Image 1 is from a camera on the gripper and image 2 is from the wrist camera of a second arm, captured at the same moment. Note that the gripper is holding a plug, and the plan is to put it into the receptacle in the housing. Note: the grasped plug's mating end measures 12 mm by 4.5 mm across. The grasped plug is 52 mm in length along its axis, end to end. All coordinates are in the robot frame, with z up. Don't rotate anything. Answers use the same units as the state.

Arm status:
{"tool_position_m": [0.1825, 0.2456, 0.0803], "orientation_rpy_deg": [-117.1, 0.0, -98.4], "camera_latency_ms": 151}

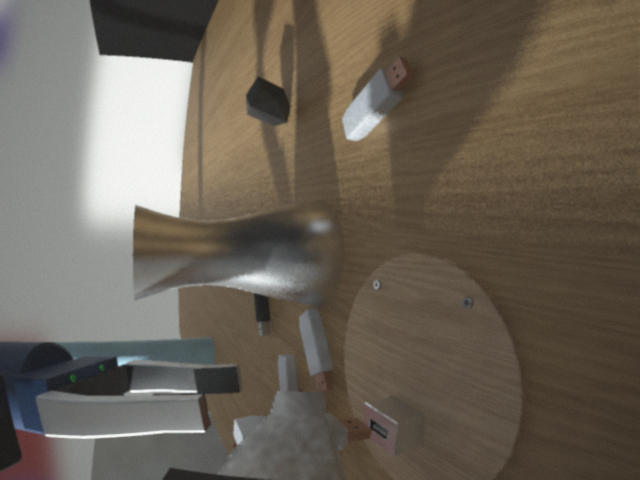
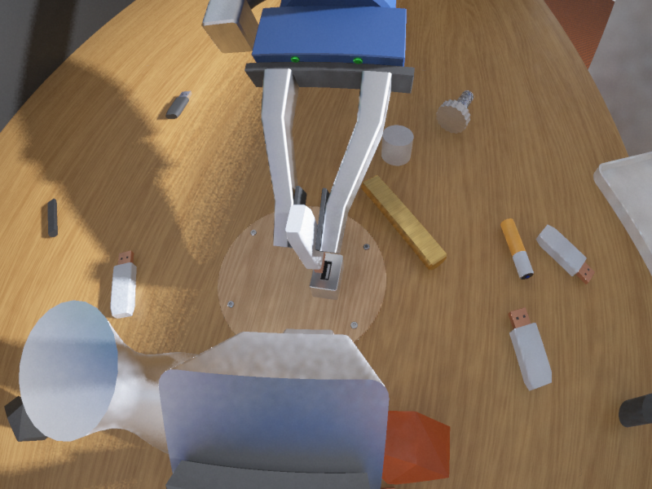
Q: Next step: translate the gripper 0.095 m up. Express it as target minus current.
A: [0.0000, 0.0000, 0.0950]
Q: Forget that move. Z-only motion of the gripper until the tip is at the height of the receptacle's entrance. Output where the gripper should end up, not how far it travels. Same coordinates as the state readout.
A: [0.1825, 0.2456, 0.0724]
